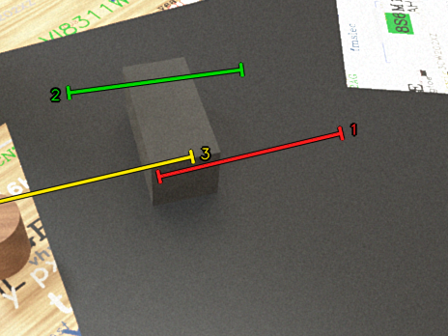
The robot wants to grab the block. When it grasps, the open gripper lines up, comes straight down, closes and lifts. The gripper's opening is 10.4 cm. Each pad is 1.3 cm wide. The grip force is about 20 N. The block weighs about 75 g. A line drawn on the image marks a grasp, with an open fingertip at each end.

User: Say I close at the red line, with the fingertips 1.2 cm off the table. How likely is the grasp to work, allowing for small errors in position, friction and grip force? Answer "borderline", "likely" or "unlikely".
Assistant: unlikely
